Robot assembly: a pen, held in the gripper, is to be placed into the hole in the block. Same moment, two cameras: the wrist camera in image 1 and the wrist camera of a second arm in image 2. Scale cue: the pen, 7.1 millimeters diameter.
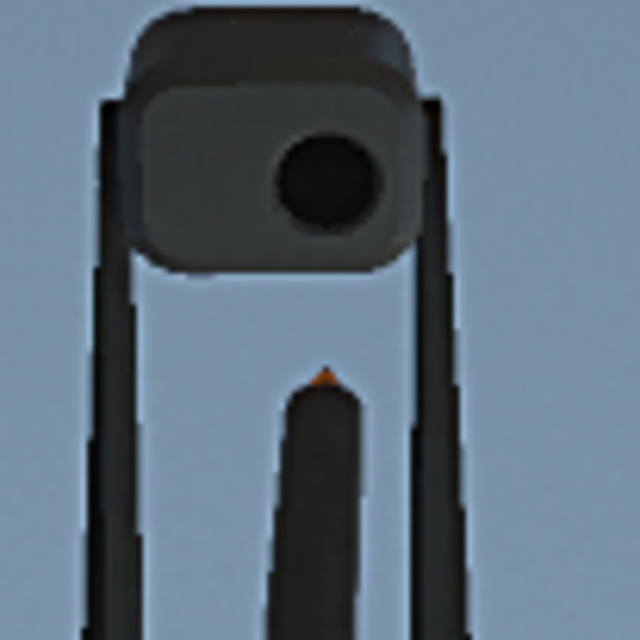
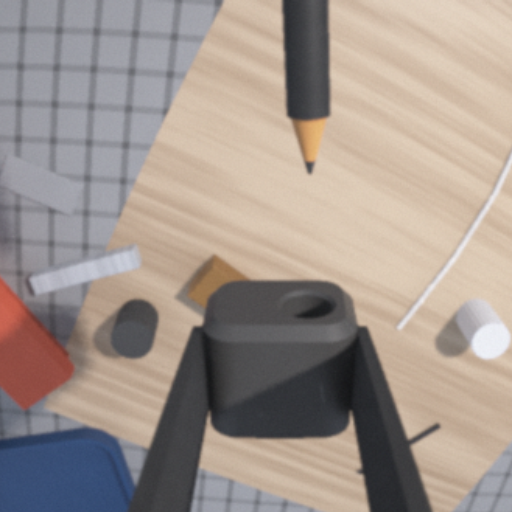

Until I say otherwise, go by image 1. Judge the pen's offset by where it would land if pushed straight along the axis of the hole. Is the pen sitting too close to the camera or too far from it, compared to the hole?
Too far
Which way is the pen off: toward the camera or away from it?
Away from the camera, 9 mm.
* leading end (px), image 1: [326, 370]
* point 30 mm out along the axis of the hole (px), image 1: [331, 275]
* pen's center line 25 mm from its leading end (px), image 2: [306, 25]
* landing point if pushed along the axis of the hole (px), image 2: [306, 327]
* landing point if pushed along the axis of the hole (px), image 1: [321, 269]
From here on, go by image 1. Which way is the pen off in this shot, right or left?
It's off to the left.
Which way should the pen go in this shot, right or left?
It should go right.
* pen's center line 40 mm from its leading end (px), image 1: [314, 572]
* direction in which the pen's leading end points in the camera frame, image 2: [0.04, 0.79, 0.62]
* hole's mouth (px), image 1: [325, 183]
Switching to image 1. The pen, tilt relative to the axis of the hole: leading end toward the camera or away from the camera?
toward
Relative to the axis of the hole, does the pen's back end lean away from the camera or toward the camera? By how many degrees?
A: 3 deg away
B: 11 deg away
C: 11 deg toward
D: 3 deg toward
A
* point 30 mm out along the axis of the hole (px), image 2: [310, 158]
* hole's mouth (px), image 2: [307, 303]
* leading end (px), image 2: [309, 173]
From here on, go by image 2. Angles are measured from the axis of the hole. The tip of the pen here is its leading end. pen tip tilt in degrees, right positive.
2
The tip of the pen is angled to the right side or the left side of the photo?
It is angled to the right side.
